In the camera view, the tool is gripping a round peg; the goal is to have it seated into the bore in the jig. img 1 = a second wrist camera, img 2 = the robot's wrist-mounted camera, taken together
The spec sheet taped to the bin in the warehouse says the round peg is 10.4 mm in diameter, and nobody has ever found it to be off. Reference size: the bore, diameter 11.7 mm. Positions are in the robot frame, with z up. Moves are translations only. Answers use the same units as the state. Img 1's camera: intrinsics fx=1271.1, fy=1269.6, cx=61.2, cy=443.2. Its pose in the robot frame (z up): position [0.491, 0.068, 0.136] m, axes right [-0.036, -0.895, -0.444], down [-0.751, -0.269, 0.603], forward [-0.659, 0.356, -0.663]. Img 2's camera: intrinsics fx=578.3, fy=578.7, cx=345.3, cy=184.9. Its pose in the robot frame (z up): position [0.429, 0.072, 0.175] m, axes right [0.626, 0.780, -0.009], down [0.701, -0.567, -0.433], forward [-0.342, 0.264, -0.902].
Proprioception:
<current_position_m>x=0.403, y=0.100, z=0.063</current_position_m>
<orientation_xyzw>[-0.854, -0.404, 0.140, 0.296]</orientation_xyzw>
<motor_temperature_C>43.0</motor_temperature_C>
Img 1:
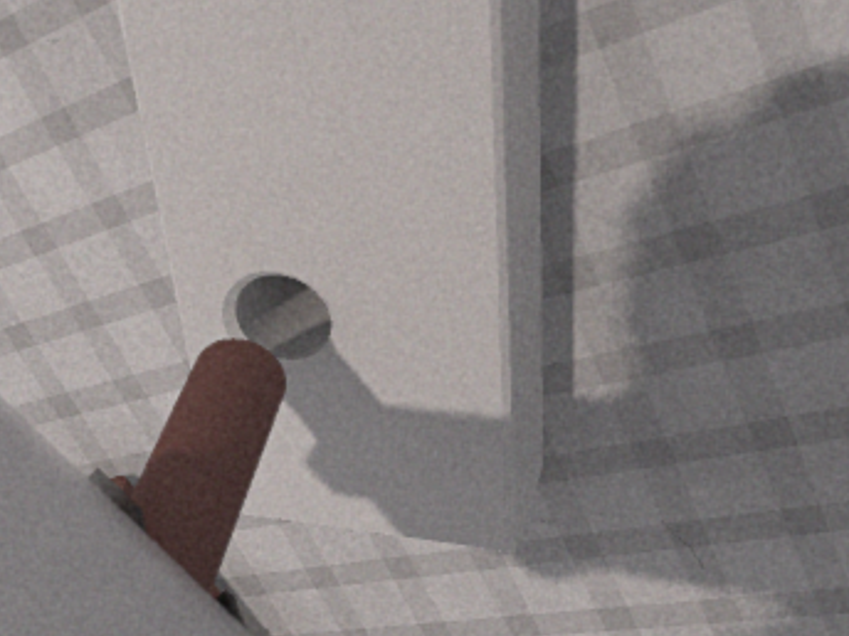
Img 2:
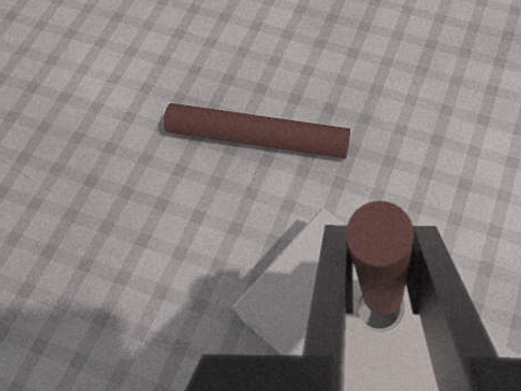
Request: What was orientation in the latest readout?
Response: [-0.854, -0.404, 0.140, 0.296]

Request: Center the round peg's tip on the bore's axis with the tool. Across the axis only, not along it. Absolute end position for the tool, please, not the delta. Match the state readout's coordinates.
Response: x=0.403, y=0.099, z=0.063

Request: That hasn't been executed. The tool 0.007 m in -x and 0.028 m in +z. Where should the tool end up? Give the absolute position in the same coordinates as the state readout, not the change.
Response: x=0.396, y=0.100, z=0.091
